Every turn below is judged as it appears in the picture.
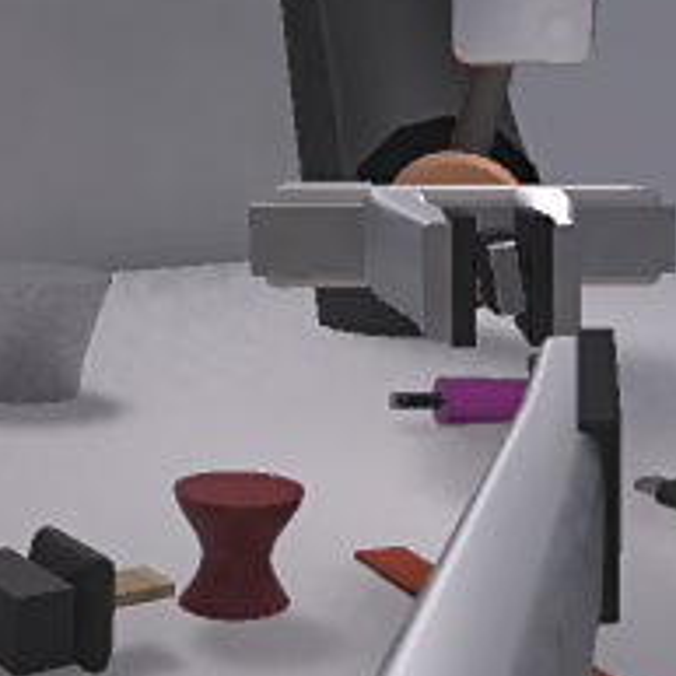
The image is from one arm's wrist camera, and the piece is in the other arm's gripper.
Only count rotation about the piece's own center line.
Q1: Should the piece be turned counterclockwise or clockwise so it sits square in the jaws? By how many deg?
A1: clockwise, 10°
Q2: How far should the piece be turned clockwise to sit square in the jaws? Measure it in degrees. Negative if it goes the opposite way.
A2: 10
